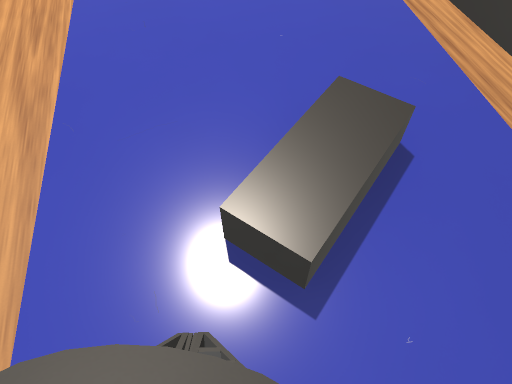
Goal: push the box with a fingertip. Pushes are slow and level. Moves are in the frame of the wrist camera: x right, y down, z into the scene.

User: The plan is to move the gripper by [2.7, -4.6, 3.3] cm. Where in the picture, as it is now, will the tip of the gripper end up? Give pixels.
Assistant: [271, 203]

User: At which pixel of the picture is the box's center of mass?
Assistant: [323, 169]

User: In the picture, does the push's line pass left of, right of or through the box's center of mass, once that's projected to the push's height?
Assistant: Left of it

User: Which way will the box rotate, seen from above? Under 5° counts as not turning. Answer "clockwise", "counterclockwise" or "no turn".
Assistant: clockwise
